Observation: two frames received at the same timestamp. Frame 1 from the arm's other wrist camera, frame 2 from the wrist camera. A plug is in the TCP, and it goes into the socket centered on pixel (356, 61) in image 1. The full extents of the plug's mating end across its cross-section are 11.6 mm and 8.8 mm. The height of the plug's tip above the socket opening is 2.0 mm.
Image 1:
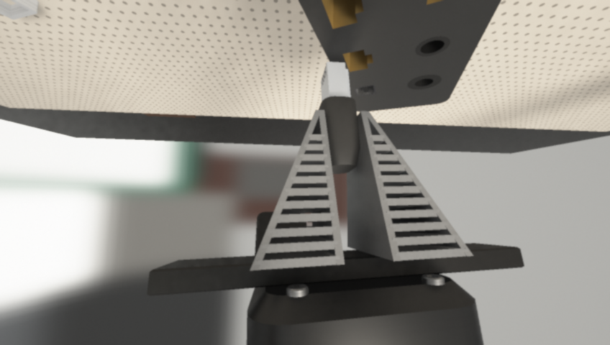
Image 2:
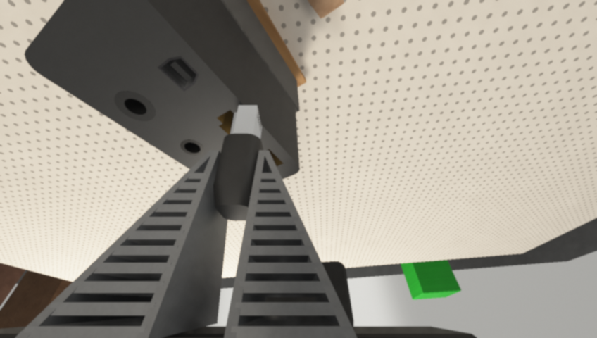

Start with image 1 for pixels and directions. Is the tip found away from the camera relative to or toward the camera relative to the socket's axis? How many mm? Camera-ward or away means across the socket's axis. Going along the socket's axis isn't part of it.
away, 3 mm
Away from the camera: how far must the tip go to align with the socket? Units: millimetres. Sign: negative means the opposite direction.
-3
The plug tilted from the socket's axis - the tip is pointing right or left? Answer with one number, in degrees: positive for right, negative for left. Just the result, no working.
-5
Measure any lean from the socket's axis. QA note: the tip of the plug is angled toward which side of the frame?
Left
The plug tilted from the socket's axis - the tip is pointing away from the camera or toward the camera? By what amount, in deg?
away, 7°
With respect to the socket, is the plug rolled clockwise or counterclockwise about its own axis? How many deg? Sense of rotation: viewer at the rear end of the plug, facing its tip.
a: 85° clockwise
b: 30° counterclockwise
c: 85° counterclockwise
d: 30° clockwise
d
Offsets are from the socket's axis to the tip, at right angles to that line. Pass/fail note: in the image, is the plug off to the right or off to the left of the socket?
Off to the left
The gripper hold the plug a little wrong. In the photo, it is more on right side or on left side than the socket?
Left side
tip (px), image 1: [331, 72]
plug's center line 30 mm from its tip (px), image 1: [337, 147]
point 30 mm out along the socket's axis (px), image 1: [355, 142]
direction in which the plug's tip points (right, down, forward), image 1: [-0.04, -0.97, 0.22]
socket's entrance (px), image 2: [234, 124]
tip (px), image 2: [250, 116]
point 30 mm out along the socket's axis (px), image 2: [221, 185]
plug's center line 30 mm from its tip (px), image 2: [239, 188]
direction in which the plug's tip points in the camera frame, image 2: [0.00, -0.85, 0.52]
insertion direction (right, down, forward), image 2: [-0.05, -0.77, 0.64]
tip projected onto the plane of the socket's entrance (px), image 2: [251, 113]
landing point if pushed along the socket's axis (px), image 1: [332, 67]
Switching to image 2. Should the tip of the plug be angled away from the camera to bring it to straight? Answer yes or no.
yes
